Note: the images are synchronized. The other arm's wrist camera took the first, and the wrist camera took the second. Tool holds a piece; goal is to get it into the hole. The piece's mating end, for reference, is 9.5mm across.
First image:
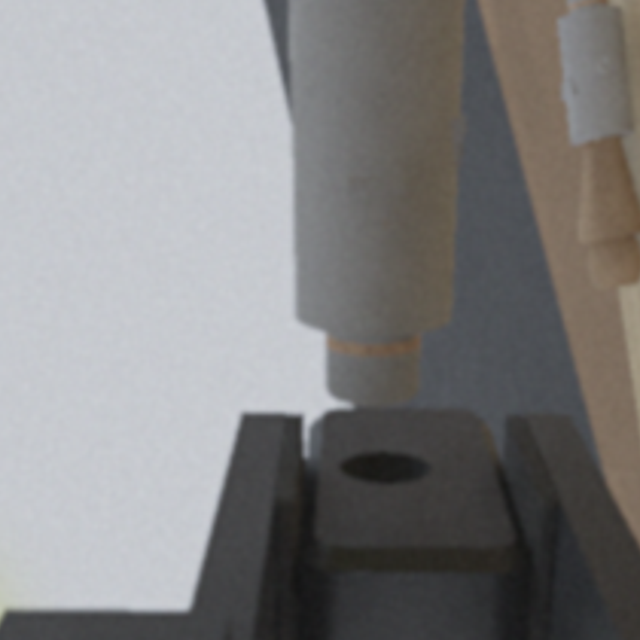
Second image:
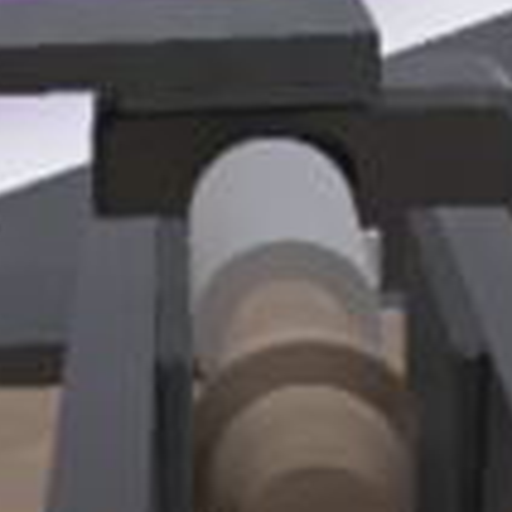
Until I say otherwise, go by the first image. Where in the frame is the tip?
(371, 391)
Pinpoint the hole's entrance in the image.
(385, 467)
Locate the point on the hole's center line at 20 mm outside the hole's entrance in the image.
(389, 283)
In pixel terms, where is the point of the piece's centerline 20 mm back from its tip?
(374, 189)
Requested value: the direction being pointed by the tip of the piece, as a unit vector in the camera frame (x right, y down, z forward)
[0.00, 0.91, 0.43]
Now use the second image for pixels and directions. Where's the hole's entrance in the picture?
(309, 179)
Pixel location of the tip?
(268, 193)
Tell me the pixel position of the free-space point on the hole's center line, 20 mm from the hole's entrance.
(326, 241)
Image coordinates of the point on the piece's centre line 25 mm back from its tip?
(280, 278)
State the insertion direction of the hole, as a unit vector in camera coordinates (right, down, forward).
[-0.02, -0.41, 0.91]
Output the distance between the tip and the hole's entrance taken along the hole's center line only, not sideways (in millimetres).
10.0
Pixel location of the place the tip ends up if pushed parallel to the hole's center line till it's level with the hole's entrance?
(262, 164)
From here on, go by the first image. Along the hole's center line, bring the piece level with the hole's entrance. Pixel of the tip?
(370, 483)
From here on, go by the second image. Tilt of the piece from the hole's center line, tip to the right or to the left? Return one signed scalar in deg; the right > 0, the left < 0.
1
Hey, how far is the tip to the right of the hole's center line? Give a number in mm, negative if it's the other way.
-4.4
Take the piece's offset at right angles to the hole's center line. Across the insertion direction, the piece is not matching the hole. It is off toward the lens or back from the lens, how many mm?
Toward the lens, 2.8 mm.
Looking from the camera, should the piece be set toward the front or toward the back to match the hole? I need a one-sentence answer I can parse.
It should be set toward the back.
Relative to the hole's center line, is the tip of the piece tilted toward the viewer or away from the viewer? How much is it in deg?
1° away
